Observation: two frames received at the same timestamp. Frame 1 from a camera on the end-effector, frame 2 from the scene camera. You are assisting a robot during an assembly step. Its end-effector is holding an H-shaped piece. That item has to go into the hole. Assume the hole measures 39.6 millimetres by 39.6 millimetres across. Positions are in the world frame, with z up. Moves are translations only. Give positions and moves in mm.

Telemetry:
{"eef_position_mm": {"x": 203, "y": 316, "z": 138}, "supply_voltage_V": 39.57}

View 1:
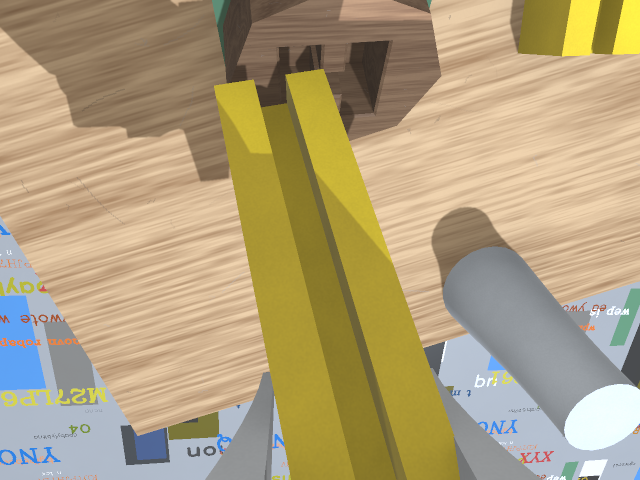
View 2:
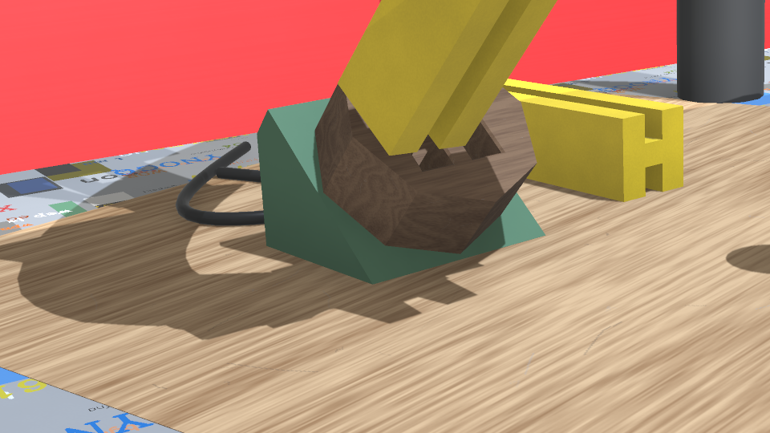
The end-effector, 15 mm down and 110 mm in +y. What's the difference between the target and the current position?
{"x": 0, "y": 110, "z": -15}
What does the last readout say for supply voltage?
39.57 V
